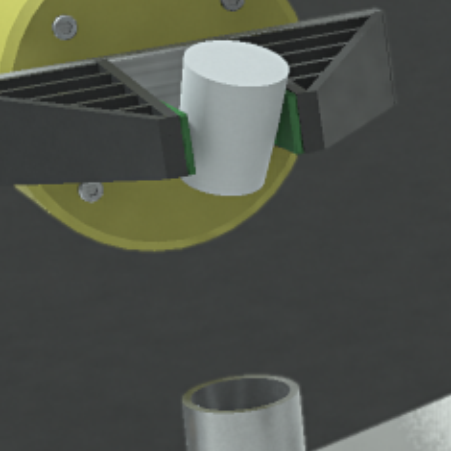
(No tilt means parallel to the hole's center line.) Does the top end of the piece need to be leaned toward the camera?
No
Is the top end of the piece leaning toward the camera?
Yes
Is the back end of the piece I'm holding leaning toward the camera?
Yes.
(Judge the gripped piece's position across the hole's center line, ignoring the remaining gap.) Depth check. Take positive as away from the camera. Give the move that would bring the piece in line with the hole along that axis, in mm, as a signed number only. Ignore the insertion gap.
+2.0
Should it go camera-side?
No.
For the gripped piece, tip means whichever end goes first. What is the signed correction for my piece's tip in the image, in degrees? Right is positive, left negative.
12°
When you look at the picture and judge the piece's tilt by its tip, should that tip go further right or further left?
The tip should go further right.
